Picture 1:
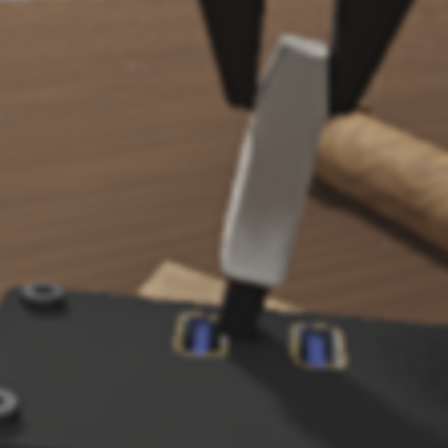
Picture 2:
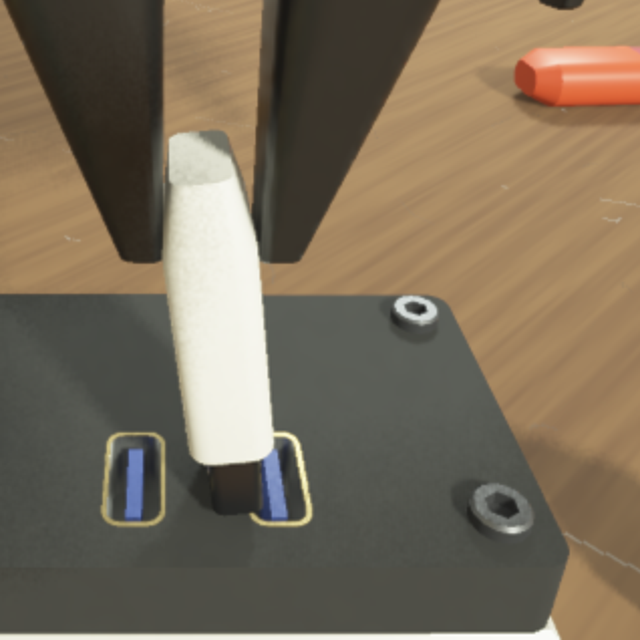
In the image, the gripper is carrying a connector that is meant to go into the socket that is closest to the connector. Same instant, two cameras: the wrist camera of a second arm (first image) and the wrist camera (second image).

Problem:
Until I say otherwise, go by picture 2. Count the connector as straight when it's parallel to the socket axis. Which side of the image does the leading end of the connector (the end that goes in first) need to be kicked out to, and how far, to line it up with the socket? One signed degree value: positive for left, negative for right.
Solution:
7°
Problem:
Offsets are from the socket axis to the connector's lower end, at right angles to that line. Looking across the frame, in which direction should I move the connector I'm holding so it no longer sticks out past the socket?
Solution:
To the right.
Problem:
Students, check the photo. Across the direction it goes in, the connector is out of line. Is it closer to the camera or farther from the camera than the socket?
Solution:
Closer
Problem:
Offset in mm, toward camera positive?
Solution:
1.5 mm
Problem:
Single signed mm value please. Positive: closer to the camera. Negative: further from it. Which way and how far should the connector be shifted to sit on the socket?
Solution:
-1.5
